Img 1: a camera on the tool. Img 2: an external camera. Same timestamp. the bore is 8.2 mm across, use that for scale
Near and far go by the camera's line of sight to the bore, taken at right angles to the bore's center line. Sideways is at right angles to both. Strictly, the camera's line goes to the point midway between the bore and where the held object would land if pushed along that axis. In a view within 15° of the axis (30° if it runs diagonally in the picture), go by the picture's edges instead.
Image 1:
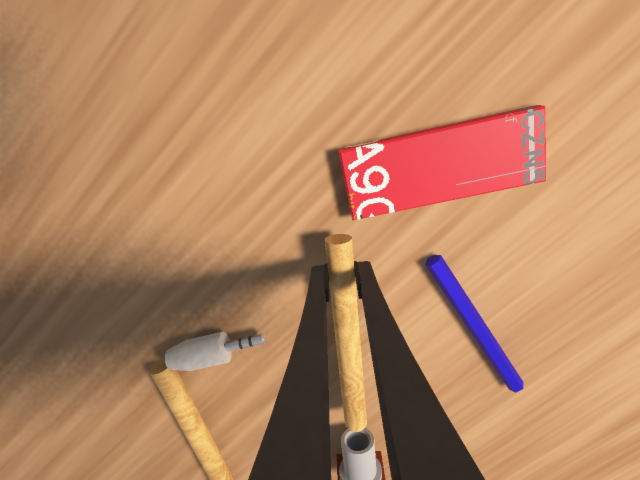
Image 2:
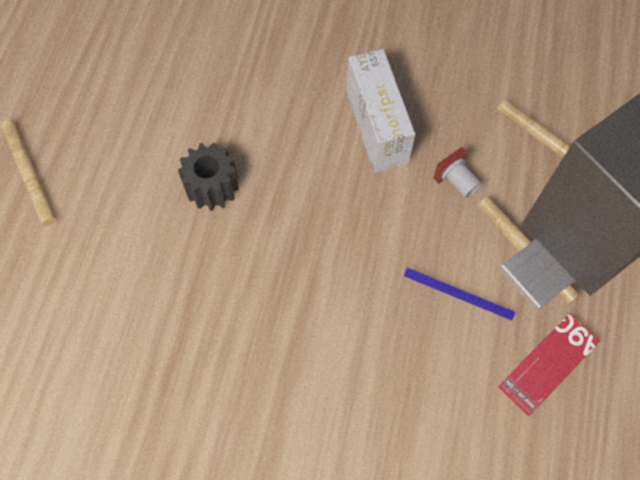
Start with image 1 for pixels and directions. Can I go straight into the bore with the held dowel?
Yes. It's lined up and straight, so push it straight in.
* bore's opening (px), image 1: (357, 439)
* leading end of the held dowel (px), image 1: (355, 422)
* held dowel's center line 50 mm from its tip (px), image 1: (344, 301)
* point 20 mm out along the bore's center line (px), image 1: (353, 397)
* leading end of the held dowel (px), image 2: (483, 201)
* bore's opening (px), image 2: (473, 190)
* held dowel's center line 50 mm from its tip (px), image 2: (545, 269)
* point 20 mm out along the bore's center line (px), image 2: (497, 216)
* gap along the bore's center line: 0.008 m
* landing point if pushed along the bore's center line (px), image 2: (473, 190)
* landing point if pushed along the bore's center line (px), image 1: (357, 439)
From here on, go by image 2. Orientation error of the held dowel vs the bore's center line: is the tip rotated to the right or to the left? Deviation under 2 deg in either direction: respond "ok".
ok
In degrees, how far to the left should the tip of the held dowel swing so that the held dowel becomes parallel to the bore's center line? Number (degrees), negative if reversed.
0
